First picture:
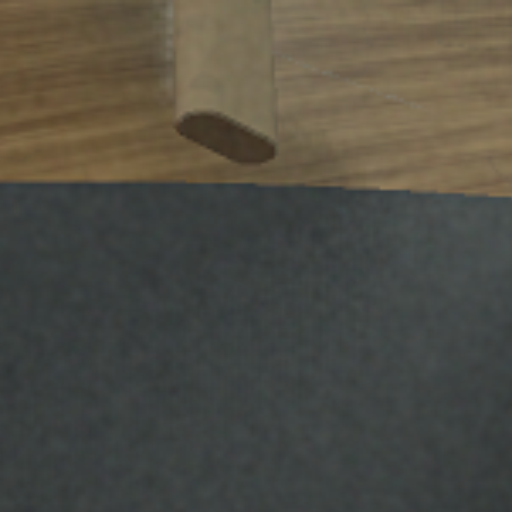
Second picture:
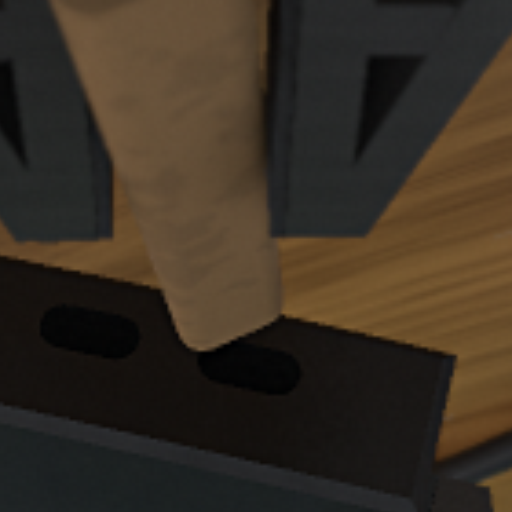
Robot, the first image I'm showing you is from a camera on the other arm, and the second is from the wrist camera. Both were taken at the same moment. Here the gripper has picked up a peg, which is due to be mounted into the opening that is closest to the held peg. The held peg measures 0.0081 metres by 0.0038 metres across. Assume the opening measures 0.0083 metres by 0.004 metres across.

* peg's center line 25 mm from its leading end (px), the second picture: (206, 208)
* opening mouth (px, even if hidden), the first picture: (251, 271)
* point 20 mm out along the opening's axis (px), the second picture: (248, 241)
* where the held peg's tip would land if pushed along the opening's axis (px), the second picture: (232, 378)
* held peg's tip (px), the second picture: (230, 313)
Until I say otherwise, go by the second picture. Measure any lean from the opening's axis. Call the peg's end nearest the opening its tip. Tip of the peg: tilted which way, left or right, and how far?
2.7° to the right
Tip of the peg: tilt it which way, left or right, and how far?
2.7° to the left
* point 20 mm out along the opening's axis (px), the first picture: (234, 73)
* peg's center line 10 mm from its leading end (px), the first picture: (223, 27)
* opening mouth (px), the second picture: (249, 366)
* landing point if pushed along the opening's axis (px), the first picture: (237, 257)
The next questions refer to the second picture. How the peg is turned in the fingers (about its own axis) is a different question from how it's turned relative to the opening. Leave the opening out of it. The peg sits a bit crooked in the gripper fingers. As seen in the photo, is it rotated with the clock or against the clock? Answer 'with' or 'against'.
against
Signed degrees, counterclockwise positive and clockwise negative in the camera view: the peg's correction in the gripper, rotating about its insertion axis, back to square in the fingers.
-22.8°
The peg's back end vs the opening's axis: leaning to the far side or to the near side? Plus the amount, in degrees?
12.9° to the near side
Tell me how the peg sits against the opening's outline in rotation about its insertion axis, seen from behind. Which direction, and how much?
Counterclockwise, 37.7 degrees
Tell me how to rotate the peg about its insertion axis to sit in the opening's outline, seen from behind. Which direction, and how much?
Clockwise, 37.7 degrees
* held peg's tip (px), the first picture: (227, 140)
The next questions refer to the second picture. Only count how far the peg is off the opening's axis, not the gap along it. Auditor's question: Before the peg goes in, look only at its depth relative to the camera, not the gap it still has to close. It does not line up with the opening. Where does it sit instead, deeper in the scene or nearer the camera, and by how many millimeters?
Nearer the camera, 1 mm
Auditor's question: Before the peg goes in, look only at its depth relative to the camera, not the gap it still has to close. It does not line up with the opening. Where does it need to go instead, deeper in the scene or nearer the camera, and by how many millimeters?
Deeper in the scene, 1 mm
